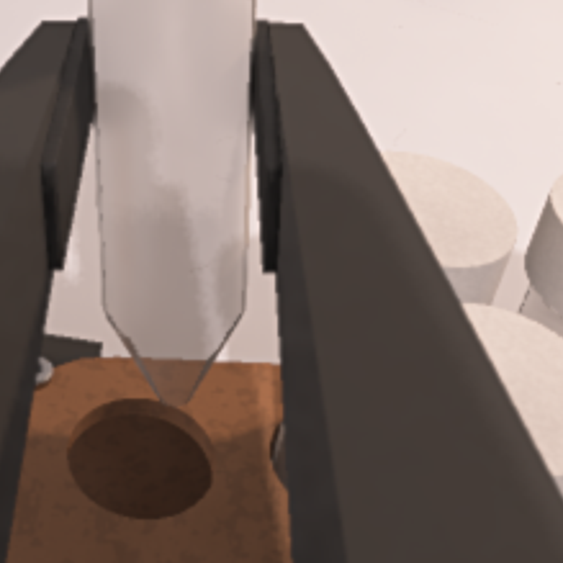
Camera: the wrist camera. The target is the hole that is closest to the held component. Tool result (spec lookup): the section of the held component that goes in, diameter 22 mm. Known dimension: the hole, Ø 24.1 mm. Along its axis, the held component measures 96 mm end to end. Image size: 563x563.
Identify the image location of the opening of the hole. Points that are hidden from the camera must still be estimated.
(142, 455)

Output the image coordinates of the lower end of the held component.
(175, 394)

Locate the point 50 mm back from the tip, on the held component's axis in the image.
(173, 126)

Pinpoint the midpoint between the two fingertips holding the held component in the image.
(173, 64)

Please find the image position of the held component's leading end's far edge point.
(177, 382)

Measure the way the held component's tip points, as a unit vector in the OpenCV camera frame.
[-0.01, 0.88, 0.48]

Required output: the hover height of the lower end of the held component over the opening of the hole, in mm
9 mm

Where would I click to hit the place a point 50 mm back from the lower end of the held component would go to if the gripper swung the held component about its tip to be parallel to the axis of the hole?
(227, 137)

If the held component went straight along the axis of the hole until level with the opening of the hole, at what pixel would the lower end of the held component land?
(167, 434)

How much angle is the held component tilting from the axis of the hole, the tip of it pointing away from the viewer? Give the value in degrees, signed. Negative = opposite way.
-1

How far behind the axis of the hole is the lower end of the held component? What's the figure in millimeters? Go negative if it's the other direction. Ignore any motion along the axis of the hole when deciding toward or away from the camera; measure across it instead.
5

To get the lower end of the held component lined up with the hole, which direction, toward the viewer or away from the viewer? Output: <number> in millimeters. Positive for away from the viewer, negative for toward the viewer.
-5

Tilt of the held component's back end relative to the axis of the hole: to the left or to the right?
left

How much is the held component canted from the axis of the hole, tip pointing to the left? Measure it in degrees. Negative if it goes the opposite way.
-9
